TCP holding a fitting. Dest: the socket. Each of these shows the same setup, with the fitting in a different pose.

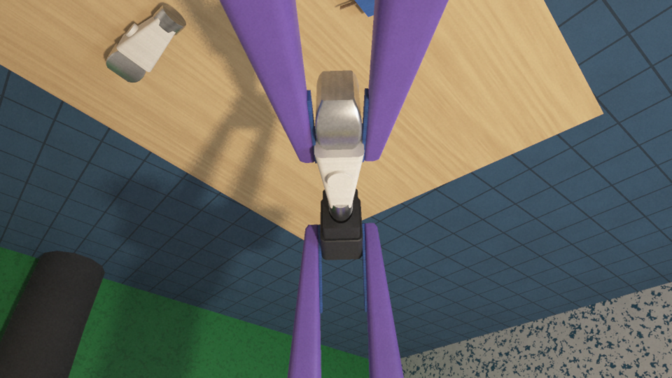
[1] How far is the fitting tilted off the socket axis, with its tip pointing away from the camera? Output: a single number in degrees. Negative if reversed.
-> 0
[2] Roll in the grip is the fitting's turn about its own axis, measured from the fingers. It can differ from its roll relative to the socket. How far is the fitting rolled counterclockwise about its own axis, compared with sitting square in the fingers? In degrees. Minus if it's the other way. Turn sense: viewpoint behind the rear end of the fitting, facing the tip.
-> 0
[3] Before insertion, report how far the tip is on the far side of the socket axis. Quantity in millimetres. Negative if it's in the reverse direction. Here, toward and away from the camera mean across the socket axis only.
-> 0
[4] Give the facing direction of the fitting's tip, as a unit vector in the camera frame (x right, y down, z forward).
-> [0.02, 0.65, 0.76]
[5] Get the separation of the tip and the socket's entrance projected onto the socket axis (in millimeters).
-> 1 mm

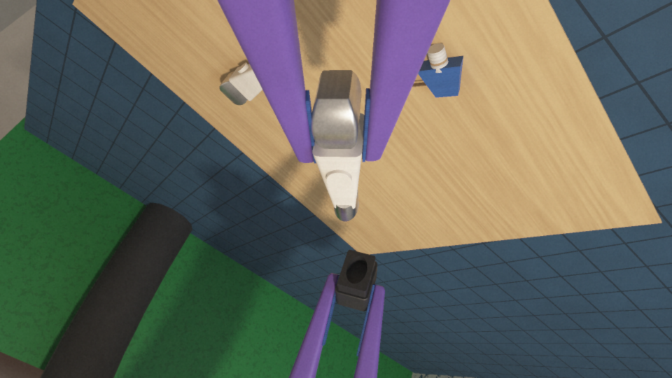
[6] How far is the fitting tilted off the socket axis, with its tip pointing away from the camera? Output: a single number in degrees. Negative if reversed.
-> -3
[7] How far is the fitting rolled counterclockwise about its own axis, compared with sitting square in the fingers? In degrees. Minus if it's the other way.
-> -7
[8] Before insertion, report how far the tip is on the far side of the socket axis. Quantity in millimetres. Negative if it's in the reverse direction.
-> 0
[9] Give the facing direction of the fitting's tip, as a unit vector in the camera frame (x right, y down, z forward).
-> [0.08, 0.66, 0.75]
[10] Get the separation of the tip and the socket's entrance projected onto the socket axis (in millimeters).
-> 60 mm

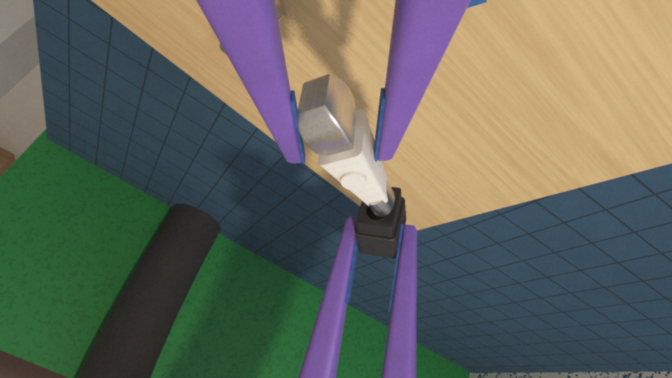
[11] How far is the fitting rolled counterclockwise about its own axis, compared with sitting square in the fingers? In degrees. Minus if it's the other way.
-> -7
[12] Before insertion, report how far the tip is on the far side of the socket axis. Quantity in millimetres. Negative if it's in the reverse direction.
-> -1
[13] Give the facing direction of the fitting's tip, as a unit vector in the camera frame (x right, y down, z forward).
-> [0.44, 0.58, 0.69]
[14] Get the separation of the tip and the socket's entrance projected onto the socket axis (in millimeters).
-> 3 mm
